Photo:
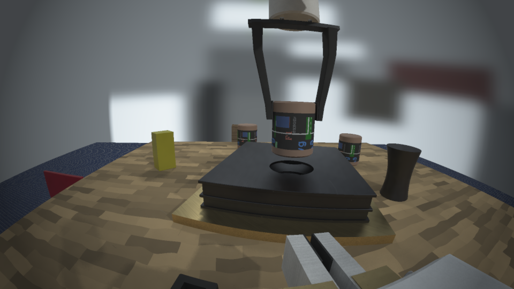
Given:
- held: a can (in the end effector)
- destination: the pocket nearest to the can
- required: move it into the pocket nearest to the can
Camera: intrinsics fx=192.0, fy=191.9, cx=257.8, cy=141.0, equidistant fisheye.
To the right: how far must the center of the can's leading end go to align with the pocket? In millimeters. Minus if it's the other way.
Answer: 0.8
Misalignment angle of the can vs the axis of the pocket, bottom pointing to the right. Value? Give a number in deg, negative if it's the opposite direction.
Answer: 1
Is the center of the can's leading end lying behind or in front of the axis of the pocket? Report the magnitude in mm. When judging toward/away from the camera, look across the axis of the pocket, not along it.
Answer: Unclear from this view: somewhere between 11.0 mm in front and 6.0 mm behind. A closer look or another angle would help.
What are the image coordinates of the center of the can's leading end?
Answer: [292, 152]
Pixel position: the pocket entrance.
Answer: [291, 166]
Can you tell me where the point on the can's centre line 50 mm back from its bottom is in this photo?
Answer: [293, 112]
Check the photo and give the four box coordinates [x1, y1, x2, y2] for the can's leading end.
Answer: [273, 148, 310, 157]
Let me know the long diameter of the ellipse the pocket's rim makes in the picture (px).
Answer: 44 px
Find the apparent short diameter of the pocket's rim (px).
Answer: 14 px
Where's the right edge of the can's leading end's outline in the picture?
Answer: [310, 153]
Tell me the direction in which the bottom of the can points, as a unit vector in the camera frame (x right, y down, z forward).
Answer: [-0.01, 0.98, 0.20]
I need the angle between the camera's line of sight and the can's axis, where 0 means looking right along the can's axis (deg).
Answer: 75 deg
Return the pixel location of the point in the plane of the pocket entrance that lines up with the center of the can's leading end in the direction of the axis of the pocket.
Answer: [291, 166]
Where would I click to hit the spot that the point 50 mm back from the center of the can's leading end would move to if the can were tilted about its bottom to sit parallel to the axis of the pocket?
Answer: [294, 112]
